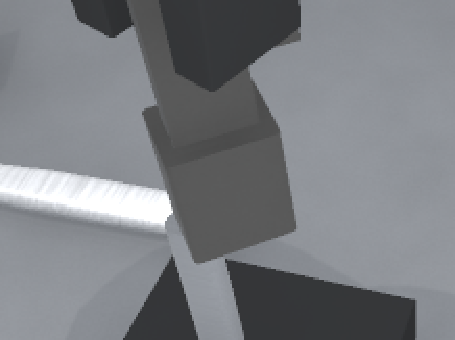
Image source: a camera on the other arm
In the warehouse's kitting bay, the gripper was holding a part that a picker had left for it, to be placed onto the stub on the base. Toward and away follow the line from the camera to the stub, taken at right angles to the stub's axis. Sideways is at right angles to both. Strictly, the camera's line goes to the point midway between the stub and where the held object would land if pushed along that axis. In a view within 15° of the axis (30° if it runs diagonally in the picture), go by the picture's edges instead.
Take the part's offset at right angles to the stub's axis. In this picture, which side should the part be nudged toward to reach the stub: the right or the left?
It should be nudged toward the left.

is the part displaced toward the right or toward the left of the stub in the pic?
toward the right

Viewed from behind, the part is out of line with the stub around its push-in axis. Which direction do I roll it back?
Clockwise

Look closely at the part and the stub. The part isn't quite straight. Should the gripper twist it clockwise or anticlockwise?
clockwise

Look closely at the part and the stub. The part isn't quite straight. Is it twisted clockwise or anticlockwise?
anticlockwise
